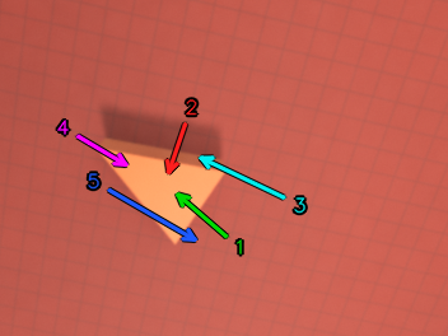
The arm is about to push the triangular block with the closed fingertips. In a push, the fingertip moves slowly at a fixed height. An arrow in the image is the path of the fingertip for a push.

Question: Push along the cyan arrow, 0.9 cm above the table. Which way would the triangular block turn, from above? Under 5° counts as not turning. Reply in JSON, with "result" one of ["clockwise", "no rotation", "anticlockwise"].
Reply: {"result": "anticlockwise"}
